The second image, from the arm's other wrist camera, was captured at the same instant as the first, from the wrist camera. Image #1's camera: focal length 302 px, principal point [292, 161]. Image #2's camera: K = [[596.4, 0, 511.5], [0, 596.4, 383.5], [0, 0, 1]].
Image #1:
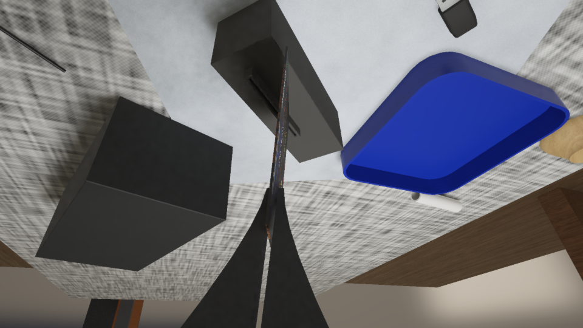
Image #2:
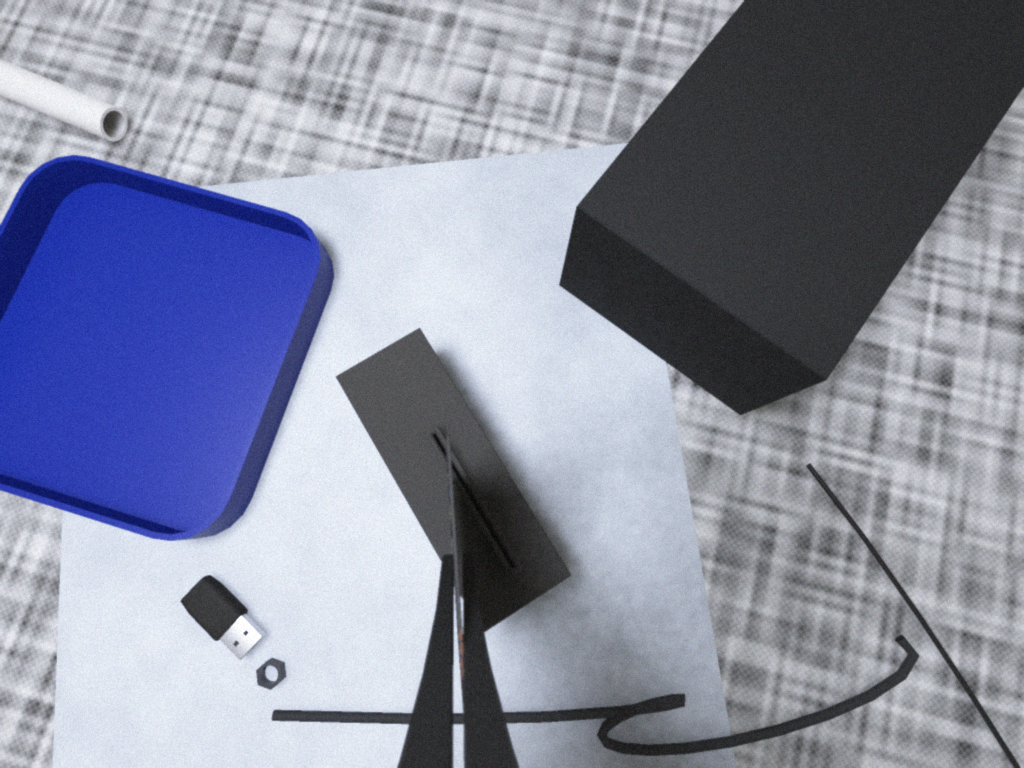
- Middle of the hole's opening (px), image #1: [275, 111]
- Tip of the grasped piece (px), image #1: [287, 88]
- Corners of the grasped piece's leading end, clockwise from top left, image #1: [286, 48], [287, 48], [289, 118], [287, 118]
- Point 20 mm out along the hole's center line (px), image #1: [275, 137]
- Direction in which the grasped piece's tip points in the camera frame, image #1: [0.07, -0.85, 0.51]
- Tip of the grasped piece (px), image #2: [453, 558]
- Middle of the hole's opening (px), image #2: [472, 499]
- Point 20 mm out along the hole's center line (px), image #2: [468, 498]
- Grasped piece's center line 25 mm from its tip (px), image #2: [454, 559]
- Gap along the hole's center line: 2 mm
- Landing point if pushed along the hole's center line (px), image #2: [454, 557]
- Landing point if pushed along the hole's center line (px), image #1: [287, 86]
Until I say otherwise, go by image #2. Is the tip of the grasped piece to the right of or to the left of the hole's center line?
Left
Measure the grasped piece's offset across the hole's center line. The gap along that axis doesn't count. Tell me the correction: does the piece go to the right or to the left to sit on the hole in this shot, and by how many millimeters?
To the right, 6 millimeters
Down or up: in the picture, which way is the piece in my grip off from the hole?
down
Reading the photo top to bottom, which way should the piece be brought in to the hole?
Toward the top
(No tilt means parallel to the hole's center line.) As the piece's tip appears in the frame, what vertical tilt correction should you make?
Tip tilted up
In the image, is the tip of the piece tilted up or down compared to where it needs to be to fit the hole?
down
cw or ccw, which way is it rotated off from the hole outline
cw
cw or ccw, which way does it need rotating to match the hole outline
ccw
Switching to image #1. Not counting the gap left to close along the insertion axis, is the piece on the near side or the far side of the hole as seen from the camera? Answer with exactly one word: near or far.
near
